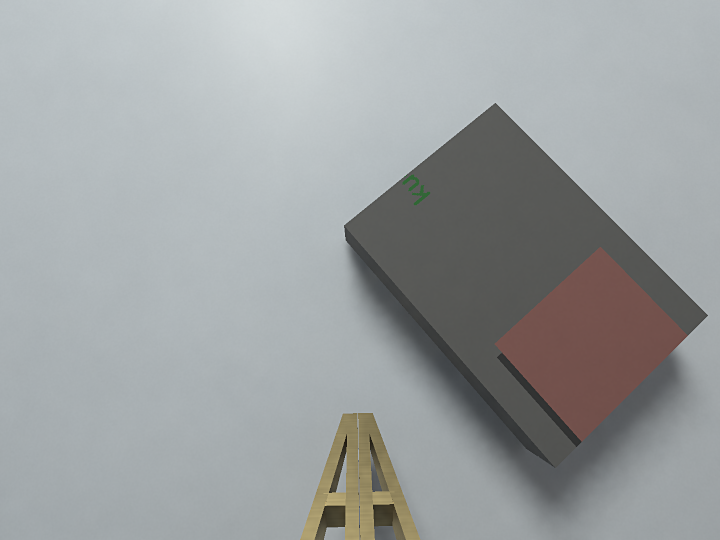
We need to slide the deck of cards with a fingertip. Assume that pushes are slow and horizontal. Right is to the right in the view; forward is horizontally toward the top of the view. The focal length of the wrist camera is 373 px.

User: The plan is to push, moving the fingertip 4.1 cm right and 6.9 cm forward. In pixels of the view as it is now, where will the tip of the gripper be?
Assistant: (473, 210)

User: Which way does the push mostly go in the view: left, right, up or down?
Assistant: up

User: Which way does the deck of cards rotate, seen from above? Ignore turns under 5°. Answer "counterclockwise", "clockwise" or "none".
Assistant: clockwise
